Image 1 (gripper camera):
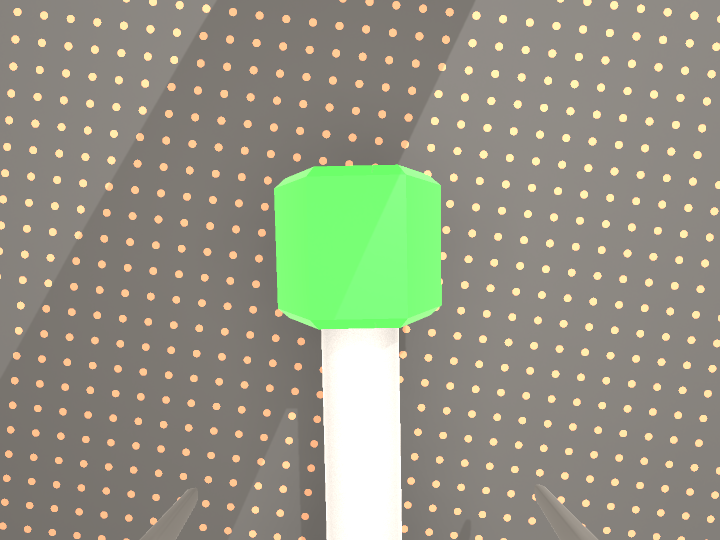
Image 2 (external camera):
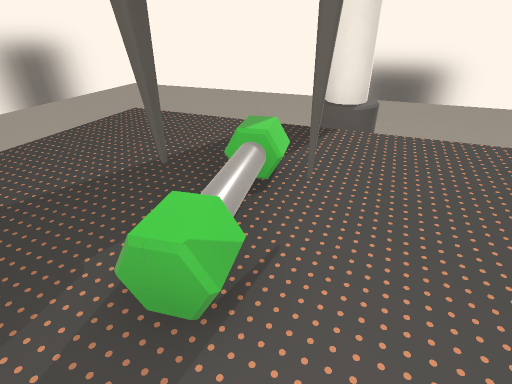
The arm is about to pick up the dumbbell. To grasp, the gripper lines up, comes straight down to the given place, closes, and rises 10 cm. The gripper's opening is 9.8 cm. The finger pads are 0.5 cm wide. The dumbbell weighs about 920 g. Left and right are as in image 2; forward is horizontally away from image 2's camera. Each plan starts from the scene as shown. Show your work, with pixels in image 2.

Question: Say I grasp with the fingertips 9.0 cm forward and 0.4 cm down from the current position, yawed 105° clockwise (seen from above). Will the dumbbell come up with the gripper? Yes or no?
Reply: Open fingertips: (205, 148) and (264, 118)
Their height above the table: 2.9 cm
Way in: clear.
The fingers overlap it by 0.4 cm from their tips.
They only catch its edge, so the first finger pushes it aside.
Answer: No

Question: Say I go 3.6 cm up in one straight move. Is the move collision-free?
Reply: Path of the gripper's tip: (232, 169) to (229, 114)
Height above the table: 3.3 cm to 6.9 cm
Nothing is in the way.
Answer: Yes

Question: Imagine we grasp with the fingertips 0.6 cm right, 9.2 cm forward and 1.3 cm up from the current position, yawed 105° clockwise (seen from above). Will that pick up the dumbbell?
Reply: Open fingertips: (211, 127) and (270, 101)
Their height above the table: 4.5 cm
Way in: clear.
Between the pads: nothing. They close 0.7 cm short of it.
Answer: No

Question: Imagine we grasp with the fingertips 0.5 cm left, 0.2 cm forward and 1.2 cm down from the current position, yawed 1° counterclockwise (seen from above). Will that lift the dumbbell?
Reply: Open fingertips: (162, 176) and (297, 191)
Their height above the table: 2.1 cm
Way in: clear.
The fingers overlap it by 1.3 cm from their tips.
Width at the pads: 2.3 cm
Once gripped, the pads press on it head-on.
Weight: about 920 g
Center of mass: (232, 183), 0.2 cm horizontally from the middle of where it's gripped
The pads can hold that.
Answer: Yes

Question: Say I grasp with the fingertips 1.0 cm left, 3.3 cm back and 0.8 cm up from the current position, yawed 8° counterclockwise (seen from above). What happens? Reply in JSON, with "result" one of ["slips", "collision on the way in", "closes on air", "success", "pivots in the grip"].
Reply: Open fingertips: (125, 178) and (299, 186)
Their height above the table: 4.1 cm
Way in: clear.
Between the pads: nothing. They close 0.7 cm short of it.
Answer: {"result": "closes on air"}
